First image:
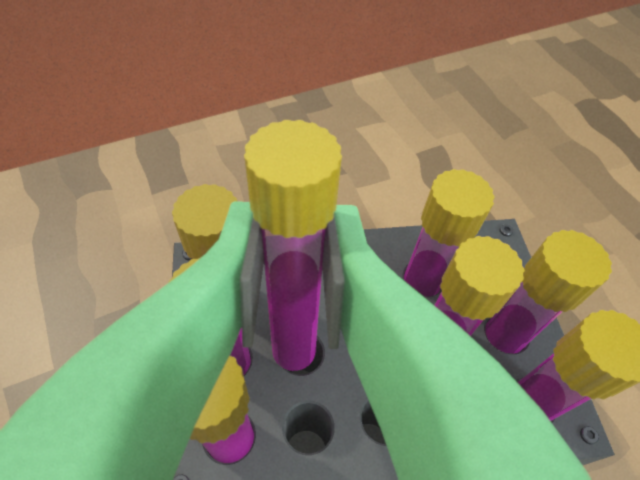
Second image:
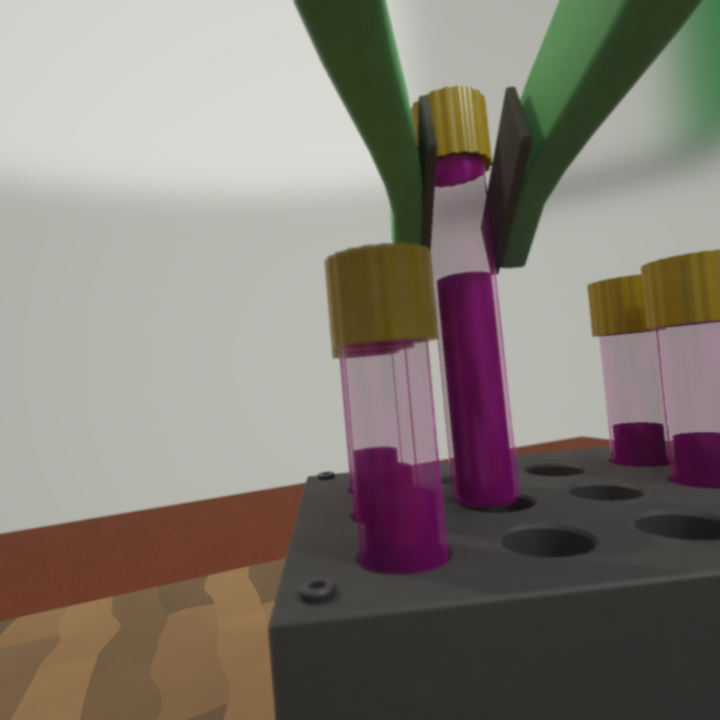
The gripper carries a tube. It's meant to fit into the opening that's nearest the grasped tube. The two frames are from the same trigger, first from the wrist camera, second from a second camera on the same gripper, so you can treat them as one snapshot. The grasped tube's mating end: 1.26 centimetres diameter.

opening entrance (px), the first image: (301, 352)
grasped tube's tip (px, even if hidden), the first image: (293, 351)
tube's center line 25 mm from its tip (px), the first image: (293, 310)
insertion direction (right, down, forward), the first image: [-0.04, 0.55, 0.83]
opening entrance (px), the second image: (497, 501)
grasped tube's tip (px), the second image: (486, 500)
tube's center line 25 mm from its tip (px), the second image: (473, 371)
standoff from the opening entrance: 0.4 mm
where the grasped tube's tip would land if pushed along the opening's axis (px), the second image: (486, 502)
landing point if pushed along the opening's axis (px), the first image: (293, 351)
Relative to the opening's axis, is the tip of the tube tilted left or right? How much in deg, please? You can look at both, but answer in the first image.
0°
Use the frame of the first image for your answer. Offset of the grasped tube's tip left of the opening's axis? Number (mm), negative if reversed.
2.1
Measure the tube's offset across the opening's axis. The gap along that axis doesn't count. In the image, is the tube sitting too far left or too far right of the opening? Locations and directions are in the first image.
Left
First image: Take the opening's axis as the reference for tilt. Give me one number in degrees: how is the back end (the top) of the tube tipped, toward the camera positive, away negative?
-3°
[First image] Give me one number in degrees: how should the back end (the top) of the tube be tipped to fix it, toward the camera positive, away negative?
+3°
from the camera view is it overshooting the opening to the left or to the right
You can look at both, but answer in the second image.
to the left
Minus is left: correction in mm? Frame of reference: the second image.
2.1 mm
